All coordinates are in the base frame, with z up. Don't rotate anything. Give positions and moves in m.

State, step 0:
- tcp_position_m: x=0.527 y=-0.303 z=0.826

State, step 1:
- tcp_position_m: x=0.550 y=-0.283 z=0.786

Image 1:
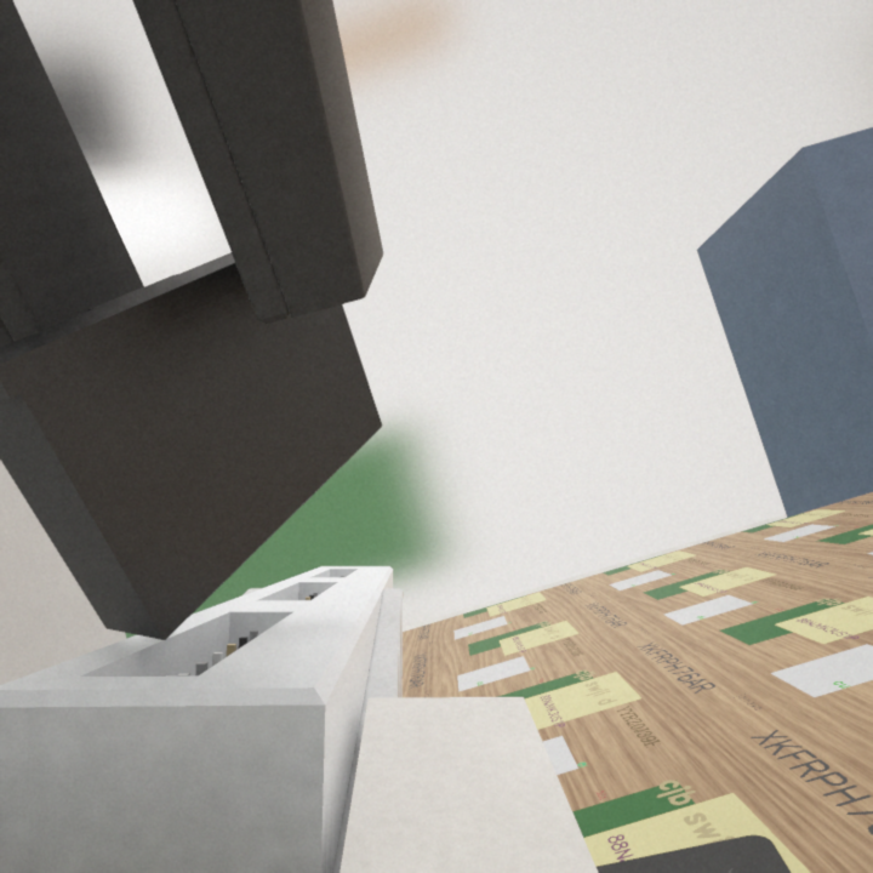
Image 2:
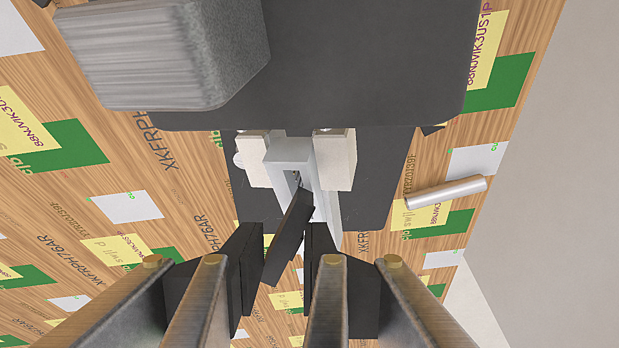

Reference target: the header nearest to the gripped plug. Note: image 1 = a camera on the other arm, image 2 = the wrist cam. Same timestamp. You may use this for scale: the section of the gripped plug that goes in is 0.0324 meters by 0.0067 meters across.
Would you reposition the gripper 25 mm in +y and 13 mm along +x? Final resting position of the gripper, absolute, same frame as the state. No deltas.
x=0.563 y=-0.258 z=0.786
